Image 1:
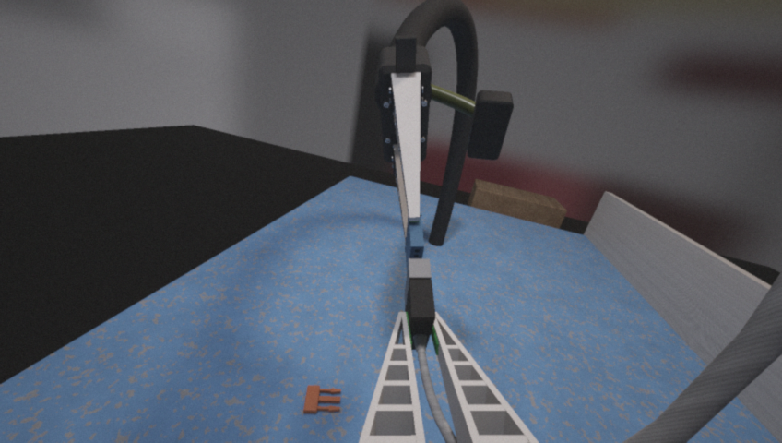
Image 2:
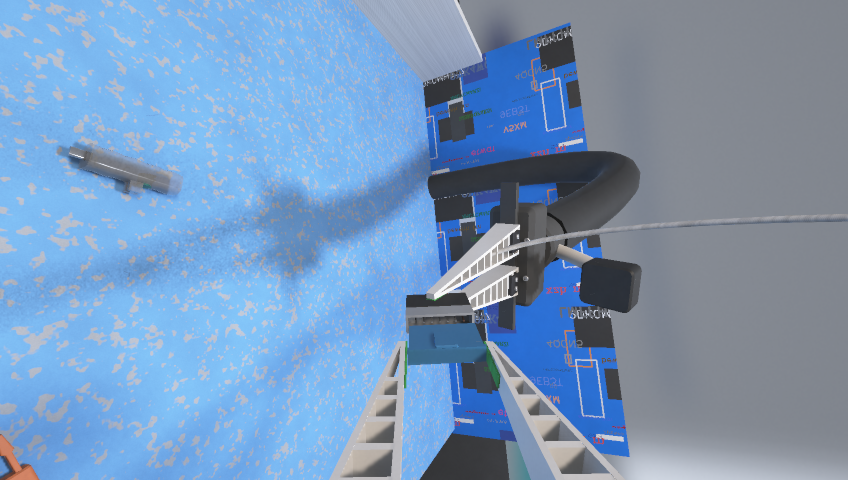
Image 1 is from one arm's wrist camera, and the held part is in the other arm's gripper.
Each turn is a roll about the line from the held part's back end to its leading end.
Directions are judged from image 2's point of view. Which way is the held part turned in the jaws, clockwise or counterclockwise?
counterclockwise
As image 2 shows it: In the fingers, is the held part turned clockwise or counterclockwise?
counterclockwise
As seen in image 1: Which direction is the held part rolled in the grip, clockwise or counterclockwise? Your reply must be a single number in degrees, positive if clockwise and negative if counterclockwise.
3
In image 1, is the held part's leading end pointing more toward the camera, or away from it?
toward
